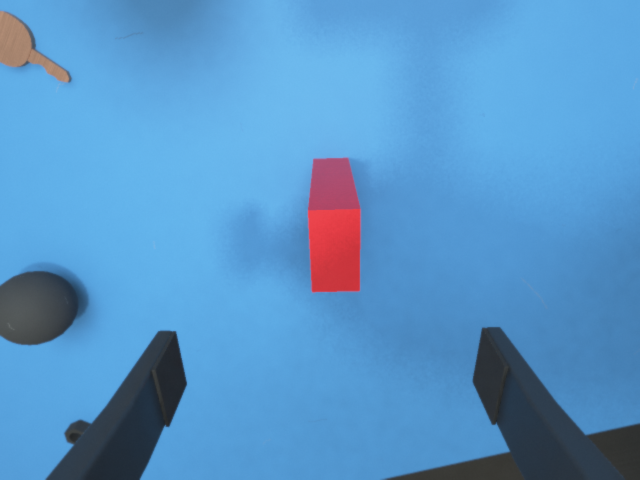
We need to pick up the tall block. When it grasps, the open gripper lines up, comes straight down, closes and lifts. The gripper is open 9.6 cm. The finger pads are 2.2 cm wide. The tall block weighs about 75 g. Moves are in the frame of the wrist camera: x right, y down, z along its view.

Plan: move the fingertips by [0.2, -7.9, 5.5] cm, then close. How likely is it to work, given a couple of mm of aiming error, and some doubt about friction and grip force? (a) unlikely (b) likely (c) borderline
a

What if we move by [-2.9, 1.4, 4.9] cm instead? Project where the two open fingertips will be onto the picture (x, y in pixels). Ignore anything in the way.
[155, 357] and [368, 355]

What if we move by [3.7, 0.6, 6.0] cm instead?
[302, 334] and [504, 332]

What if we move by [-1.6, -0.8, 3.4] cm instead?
[172, 313] and [405, 310]

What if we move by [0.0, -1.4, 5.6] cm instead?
[223, 292] and [429, 289]

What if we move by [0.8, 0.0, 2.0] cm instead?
[222, 342] and [477, 339]

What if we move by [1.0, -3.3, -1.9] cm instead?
[195, 261] and [540, 257]

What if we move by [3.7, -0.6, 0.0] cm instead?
[295, 341] and [591, 338]

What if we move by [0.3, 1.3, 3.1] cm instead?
[215, 368] and [453, 366]
